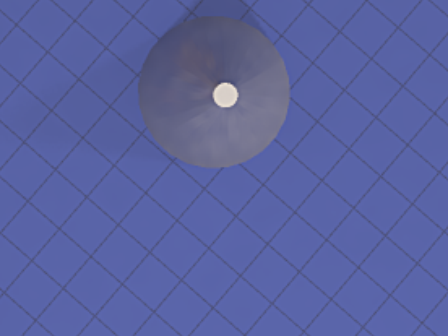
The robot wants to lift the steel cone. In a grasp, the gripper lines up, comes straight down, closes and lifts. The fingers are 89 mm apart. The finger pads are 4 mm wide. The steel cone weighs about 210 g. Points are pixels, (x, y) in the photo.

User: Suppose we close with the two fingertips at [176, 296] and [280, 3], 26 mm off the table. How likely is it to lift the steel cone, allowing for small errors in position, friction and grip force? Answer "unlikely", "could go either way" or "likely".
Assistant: unlikely
